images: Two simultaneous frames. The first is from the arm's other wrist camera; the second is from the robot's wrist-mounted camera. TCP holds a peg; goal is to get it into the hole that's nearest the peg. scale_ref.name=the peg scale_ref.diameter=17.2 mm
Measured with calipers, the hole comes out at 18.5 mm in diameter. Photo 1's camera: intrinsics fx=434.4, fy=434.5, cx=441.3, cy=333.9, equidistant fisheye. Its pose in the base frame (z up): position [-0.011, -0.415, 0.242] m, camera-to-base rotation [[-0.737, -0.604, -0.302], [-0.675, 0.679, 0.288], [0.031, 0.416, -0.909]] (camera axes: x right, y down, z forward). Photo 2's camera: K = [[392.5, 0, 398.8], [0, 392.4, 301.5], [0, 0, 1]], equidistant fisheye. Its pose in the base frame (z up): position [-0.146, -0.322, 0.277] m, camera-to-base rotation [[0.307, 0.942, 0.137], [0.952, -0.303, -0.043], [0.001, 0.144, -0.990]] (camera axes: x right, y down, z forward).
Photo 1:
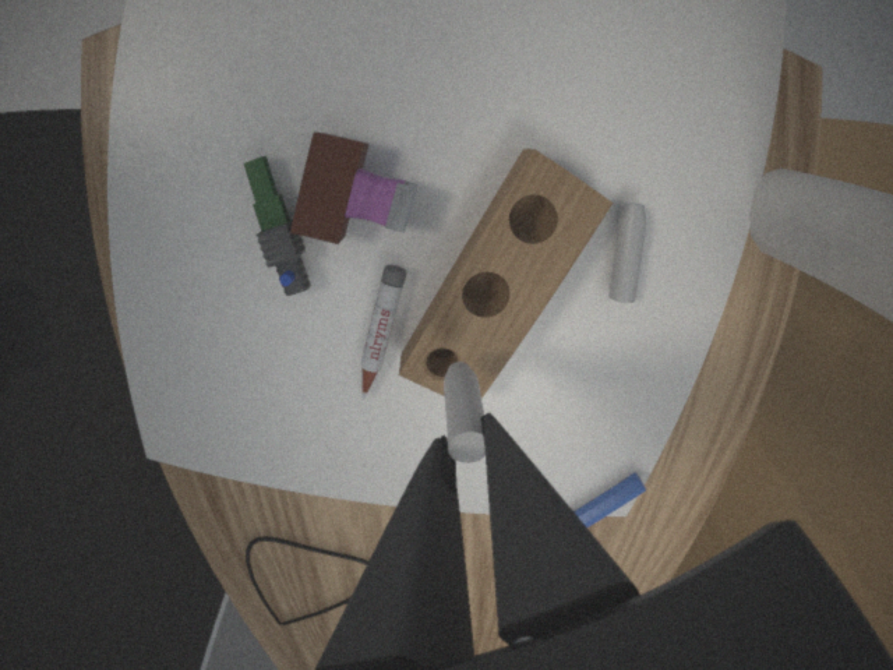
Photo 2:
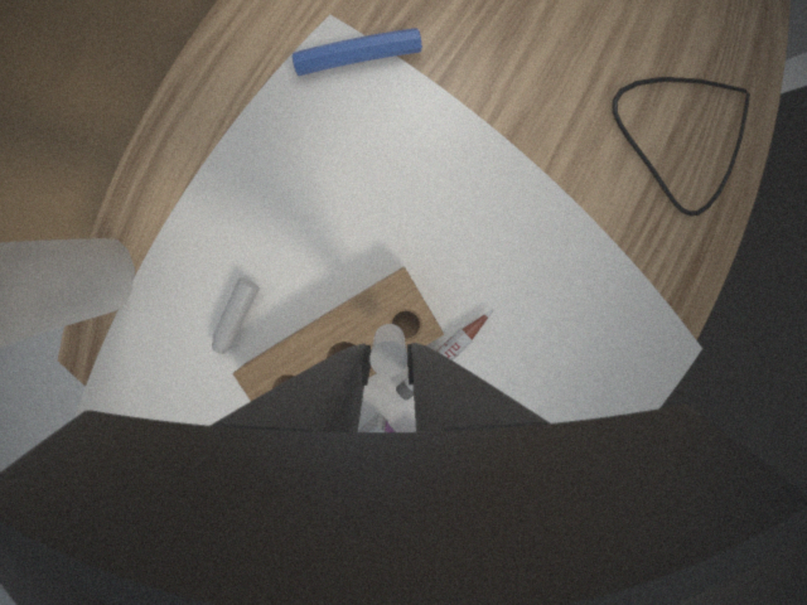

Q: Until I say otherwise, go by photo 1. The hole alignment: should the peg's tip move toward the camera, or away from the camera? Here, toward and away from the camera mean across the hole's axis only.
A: Away

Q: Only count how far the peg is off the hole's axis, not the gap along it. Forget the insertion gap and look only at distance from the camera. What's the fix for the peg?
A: Move it away from the camera.

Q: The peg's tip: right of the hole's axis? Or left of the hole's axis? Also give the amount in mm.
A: Right, 8.7 mm

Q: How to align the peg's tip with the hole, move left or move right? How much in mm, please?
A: Left, 8.7 mm

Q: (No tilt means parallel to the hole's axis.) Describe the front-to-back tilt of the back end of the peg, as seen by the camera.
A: Leaning away from the camera

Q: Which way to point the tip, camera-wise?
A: Away from the camera.

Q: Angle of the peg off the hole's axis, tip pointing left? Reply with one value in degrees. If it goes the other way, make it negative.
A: 0
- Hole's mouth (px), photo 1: (442, 364)
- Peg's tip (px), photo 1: (459, 371)
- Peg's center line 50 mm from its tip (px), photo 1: (467, 434)
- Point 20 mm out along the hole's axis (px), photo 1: (443, 382)
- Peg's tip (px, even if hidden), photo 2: (389, 335)
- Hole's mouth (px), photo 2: (405, 325)
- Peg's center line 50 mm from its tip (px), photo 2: (389, 354)
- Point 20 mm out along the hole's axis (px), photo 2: (406, 332)
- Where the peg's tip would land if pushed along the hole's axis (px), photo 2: (390, 328)
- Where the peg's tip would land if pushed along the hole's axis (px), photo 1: (456, 353)
